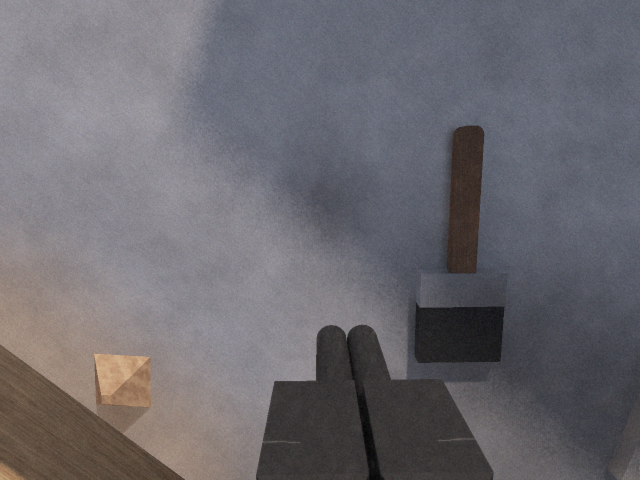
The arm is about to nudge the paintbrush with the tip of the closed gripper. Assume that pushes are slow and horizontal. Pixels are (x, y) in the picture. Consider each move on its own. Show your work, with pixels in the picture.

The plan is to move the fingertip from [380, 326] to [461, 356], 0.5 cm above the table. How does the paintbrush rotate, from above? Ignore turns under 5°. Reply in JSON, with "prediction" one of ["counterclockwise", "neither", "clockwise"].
Center of mass: [461, 278]
Looking along the push, its line passes 5.8 cm right of the center of mass.
Pushing on the right turns it counterclockwise.
Answer: {"prediction": "counterclockwise"}

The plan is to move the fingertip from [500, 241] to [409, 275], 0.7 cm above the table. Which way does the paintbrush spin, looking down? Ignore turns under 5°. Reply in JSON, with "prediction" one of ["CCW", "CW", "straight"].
Center of mass: [461, 278]
Looking along the push, its line passes 1.6 cm right of the center of mass.
Pushing on the right turns it counterclockwise.
Answer: {"prediction": "CCW"}

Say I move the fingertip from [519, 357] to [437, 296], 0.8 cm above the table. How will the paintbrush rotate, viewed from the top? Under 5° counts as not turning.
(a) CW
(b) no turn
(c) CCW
Center of mass: [461, 278]
Looking along the push, its line passes 2.2 cm left of the center of mass.
Pushing on the left turns it clockwise.
Answer: a

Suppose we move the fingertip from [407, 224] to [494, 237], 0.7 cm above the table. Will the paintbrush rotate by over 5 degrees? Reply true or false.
Center of mass: [461, 278]
Looking along the push, its line passes 3.4 cm left of the center of mass.
Pushing on the left turns it clockwise.
Answer: true

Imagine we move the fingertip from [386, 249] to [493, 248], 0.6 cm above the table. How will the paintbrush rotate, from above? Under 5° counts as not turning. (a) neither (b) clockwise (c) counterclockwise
Center of mass: [461, 278]
Looking along the push, its line passes 2.3 cm left of the center of mass.
Pushing on the left turns it clockwise.
Answer: b
